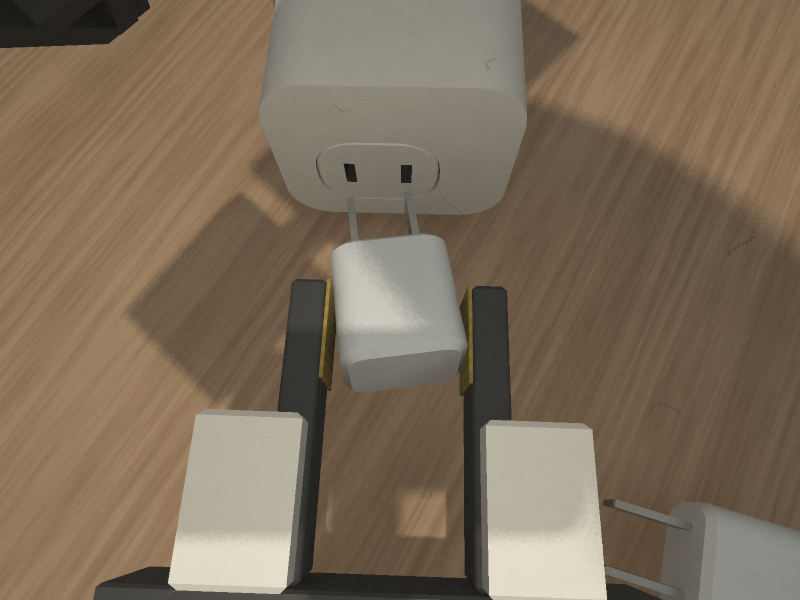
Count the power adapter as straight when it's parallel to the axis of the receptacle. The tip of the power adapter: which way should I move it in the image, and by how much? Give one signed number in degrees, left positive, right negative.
-9°

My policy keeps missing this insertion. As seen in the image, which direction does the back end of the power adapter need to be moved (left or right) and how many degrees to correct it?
Left, 9 degrees

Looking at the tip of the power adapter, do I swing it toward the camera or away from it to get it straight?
Toward
